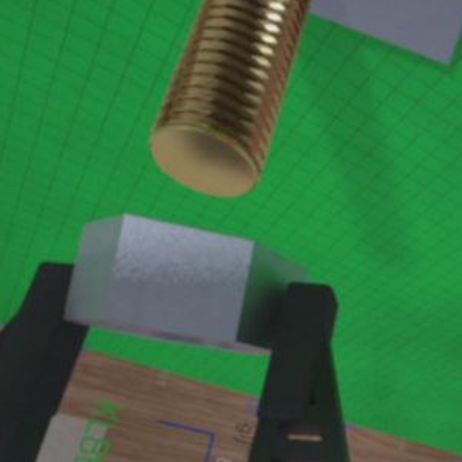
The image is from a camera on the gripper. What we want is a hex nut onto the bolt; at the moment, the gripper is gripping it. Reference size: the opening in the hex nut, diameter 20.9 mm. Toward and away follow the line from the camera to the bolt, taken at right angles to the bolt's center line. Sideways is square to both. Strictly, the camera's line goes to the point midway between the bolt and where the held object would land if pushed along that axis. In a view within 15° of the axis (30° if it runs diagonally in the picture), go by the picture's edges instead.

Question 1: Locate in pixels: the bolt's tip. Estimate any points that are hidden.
(204, 165)
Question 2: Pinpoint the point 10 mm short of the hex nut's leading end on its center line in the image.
(192, 301)
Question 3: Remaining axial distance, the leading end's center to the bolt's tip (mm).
17.6 mm
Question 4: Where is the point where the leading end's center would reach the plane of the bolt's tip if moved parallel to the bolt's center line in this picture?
(226, 173)
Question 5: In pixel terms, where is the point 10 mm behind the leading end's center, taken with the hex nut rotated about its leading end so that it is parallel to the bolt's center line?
(187, 294)
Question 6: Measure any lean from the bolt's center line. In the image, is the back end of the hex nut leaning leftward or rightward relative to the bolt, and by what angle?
Rightward, 6°
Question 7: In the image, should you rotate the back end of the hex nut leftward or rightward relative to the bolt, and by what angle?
Leftward, 6°
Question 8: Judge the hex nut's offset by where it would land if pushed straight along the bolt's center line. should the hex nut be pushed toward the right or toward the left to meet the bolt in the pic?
toward the left
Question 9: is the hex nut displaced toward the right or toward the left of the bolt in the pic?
toward the right
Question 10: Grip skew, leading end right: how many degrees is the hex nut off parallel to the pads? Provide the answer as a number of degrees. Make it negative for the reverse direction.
4
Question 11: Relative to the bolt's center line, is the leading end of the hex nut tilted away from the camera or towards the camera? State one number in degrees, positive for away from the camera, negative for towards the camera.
-19
